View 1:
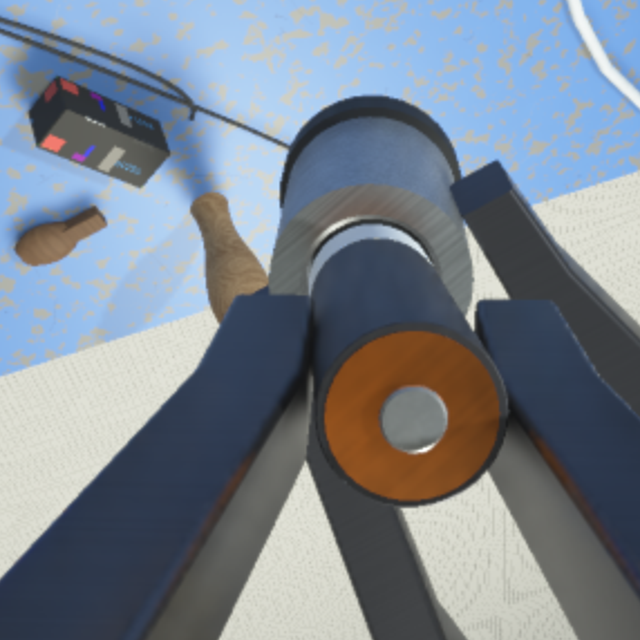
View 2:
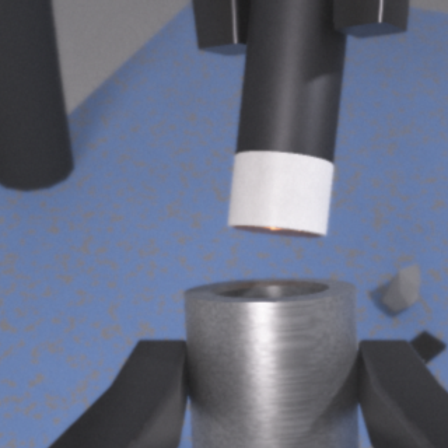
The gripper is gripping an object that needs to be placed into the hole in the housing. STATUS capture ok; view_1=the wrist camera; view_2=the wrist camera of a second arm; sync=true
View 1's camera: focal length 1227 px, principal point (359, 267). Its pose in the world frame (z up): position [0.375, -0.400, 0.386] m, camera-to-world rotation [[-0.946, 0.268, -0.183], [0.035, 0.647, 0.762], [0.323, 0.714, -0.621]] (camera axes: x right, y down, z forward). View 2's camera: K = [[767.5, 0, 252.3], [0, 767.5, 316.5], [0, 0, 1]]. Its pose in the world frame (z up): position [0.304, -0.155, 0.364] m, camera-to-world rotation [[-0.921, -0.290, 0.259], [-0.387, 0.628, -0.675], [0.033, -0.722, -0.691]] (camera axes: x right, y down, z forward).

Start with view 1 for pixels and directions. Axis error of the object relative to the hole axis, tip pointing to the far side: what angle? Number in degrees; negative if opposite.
11

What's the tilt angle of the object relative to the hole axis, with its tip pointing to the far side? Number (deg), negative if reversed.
11

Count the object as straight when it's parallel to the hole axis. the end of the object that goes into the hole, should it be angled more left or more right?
right

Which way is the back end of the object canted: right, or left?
It's canted right.

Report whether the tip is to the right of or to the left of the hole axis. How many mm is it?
0.0 mm

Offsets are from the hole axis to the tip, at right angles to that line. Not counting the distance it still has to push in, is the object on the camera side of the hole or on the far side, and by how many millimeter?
On the camera side, 3.4 mm.

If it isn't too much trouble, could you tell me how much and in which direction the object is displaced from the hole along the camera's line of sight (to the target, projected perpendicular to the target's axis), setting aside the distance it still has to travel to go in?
3.4 mm toward the camera
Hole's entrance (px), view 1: (371, 282)
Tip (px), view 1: (371, 286)
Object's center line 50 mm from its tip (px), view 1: (399, 375)
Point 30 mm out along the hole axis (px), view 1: (370, 365)
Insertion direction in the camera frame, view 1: [0.01, -0.35, 0.94]
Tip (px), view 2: (276, 232)
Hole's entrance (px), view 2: (269, 288)
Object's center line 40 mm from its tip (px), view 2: (299, 14)
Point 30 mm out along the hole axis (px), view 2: (263, 121)
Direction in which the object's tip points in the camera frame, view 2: [-0.11, 0.99, 0.04]
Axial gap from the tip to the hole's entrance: 10.1 mm
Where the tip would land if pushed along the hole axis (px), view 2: (278, 286)
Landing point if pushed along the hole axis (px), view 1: (371, 261)

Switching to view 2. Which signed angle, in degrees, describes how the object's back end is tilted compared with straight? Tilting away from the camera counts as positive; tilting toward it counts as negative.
+8°
